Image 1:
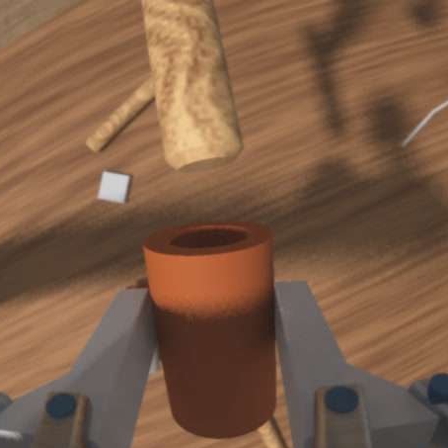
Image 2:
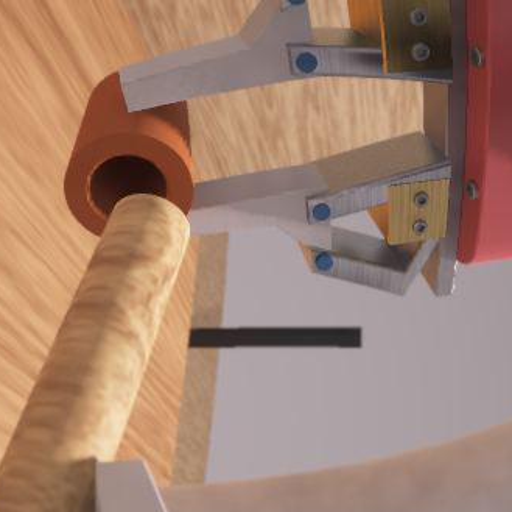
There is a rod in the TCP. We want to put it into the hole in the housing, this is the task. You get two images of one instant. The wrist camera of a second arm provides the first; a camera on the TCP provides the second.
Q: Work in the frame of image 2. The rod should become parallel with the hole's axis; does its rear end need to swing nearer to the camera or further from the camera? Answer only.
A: Nearer
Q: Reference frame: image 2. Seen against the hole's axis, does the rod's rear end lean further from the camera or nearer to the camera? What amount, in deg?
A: Further, 12°
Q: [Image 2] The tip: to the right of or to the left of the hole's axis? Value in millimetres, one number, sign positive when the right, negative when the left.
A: +5.5
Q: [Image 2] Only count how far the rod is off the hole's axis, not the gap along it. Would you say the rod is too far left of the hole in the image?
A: No
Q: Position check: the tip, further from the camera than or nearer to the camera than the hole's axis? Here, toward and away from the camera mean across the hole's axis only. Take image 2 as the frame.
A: Nearer
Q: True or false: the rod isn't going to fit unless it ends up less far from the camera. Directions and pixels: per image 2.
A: False
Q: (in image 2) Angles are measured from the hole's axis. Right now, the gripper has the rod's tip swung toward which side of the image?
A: Right
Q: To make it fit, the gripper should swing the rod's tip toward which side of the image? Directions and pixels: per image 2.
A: Left
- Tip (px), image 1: (206, 165)
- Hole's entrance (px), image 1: (207, 235)
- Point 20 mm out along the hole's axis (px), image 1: (200, 140)
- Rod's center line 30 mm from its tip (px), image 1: (182, 29)
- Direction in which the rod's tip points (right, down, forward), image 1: [0.19, 0.98, 0.08]
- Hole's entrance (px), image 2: (128, 191)
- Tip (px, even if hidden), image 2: (153, 218)
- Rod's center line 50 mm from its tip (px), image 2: (63, 447)
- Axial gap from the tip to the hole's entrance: 15.4 mm
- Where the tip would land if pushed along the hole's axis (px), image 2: (155, 180)
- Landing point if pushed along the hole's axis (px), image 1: (212, 243)
